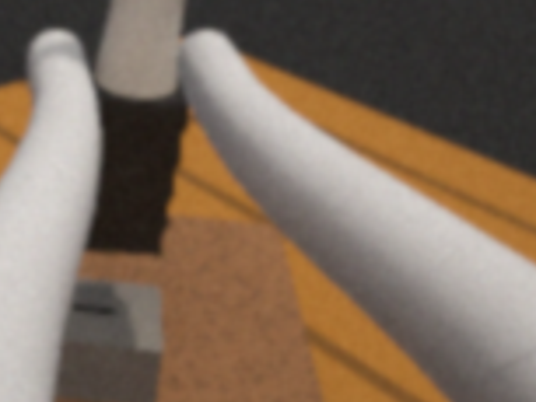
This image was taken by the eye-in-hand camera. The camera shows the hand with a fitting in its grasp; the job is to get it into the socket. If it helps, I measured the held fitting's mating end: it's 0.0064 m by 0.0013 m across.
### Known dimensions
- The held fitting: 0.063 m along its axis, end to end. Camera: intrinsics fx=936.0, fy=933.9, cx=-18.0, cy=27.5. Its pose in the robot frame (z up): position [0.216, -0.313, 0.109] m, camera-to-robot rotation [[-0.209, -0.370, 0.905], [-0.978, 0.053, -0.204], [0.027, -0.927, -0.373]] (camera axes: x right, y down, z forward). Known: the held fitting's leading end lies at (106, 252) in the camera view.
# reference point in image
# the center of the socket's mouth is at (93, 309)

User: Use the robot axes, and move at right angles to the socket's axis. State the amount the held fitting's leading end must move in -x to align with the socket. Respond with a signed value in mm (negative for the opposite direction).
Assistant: 0.3

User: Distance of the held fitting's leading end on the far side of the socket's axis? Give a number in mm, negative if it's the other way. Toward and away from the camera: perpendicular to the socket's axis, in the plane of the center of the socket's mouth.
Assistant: 0.8

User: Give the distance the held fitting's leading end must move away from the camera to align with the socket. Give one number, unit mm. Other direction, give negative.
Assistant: -0.8

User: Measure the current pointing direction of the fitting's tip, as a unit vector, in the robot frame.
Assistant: [0.09, 0.02, -1.00]

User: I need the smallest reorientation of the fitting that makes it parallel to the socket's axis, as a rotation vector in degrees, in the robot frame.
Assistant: [-1, 5, 0]

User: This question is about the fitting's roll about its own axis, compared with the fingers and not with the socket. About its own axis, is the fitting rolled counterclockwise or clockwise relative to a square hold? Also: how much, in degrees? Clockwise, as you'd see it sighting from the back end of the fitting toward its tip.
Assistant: Unclear from this view: probably between 9° clockwise and 21° counterclockwise. A closer look or another angle would help.

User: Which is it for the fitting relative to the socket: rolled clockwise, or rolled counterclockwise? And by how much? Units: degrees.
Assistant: Hard to tell from this view: probably between 16° clockwise and 14° counterclockwise. I'd look again from closer, or from another side.

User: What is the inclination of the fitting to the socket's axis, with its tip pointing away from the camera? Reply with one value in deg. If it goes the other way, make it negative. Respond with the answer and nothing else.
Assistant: 4

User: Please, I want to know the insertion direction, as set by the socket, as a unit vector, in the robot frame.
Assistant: [0.00, 0.00, -1.00]
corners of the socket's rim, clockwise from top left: (71, 303), (115, 308), (115, 315), (70, 310)
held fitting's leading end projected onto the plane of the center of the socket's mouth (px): (101, 307)
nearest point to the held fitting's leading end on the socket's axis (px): (98, 254)
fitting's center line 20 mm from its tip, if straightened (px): (117, 129)
